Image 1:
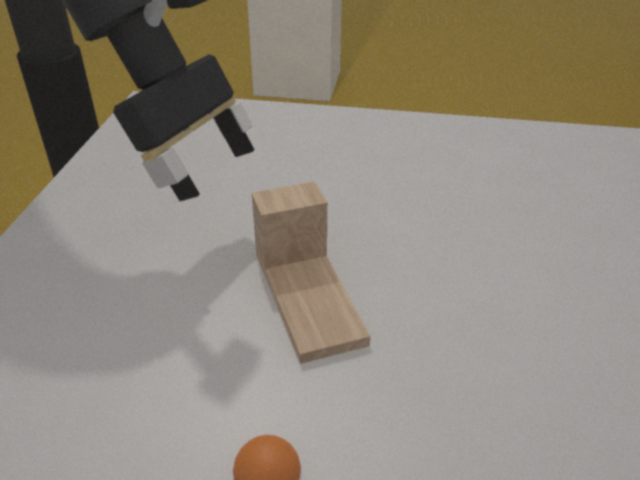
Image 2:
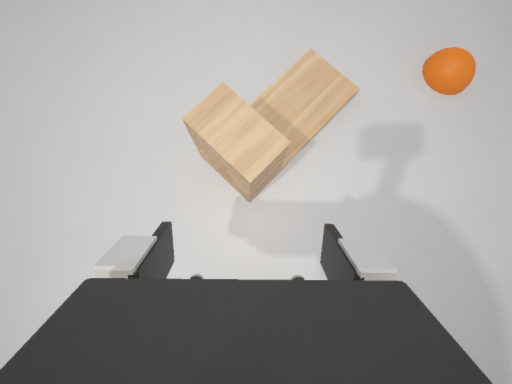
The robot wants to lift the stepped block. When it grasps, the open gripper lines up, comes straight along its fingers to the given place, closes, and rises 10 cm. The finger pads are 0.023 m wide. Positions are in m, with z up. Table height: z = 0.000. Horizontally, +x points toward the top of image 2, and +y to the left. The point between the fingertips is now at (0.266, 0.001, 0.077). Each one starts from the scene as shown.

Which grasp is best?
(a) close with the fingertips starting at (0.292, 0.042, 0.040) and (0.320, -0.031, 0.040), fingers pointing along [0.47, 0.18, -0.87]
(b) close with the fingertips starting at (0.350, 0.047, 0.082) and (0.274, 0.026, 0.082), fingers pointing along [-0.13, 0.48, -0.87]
(a)

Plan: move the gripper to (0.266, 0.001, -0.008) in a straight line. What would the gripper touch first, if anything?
The table
